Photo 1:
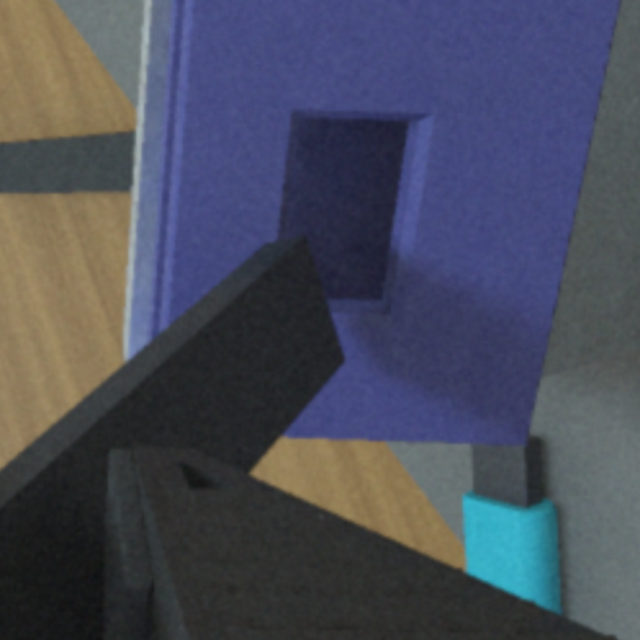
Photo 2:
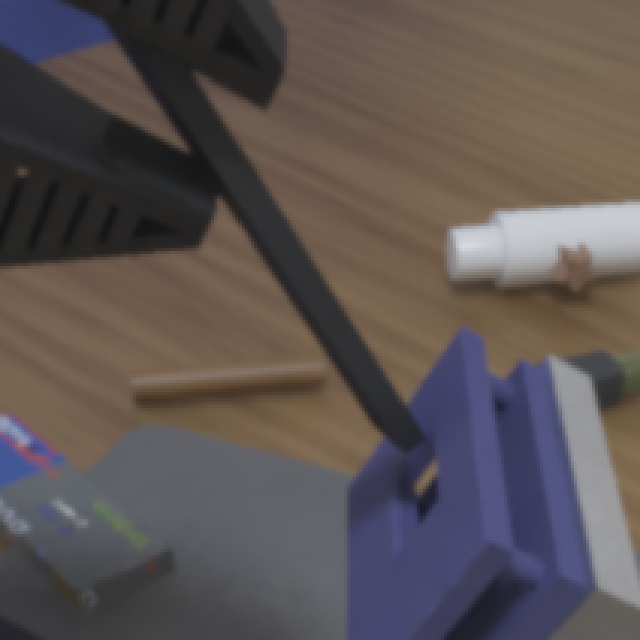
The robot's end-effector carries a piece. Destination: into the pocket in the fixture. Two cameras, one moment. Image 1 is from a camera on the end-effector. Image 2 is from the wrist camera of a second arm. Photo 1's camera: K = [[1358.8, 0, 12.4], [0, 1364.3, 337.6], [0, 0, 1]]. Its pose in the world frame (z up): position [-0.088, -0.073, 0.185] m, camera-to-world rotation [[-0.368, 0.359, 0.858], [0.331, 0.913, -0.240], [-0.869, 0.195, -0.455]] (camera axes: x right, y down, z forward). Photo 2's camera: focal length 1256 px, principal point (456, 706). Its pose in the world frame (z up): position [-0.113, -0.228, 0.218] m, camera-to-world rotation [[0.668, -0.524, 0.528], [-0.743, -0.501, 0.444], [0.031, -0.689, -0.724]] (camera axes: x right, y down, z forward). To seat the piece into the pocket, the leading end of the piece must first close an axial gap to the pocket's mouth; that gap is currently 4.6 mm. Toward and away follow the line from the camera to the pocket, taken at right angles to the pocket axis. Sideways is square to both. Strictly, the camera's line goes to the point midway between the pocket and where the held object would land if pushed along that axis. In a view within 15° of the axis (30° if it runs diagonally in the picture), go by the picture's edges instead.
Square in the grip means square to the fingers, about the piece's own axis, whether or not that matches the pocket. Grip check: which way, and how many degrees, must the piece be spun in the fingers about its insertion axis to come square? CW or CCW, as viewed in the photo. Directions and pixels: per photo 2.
CW 25°
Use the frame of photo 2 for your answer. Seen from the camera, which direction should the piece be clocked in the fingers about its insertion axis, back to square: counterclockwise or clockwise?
clockwise
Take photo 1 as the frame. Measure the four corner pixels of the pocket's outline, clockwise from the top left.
(301, 120), (422, 123), (391, 318), (278, 315)
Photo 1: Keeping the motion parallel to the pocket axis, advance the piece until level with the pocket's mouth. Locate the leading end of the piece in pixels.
(300, 282)
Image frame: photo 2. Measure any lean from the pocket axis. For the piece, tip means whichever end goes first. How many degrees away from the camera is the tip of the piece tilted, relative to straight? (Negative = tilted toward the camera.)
15°
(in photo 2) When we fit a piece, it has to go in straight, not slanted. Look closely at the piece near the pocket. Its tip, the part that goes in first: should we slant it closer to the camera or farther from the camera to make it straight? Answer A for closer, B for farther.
A
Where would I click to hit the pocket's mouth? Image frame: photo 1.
(347, 222)
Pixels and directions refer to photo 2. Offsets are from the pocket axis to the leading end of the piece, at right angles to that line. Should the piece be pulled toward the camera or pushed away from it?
pulled
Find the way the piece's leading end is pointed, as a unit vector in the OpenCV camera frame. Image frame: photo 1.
[0.52, -0.37, 0.77]
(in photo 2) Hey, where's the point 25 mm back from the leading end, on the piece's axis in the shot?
(325, 318)
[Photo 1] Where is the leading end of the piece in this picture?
(307, 299)
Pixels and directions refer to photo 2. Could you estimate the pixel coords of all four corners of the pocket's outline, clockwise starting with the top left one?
(428, 424), (434, 500), (396, 550), (392, 474)
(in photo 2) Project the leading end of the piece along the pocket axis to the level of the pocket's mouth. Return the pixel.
(423, 445)
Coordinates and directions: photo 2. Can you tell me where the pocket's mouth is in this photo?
(412, 486)
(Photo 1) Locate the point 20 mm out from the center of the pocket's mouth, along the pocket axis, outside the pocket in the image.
(390, 299)
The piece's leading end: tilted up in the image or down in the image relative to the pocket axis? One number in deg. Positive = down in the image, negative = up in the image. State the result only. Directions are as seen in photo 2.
26
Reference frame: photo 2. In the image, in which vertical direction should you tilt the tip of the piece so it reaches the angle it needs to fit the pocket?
Up
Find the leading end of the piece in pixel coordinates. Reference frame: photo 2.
(401, 434)
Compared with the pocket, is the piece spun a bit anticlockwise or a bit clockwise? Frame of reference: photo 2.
anticlockwise
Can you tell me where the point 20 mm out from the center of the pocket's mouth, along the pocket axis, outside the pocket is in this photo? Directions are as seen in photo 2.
(310, 437)
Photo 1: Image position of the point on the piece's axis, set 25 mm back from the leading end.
(211, 396)
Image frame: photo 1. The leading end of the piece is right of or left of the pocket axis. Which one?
Left
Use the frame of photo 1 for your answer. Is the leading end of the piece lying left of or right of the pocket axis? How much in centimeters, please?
0.72 cm left
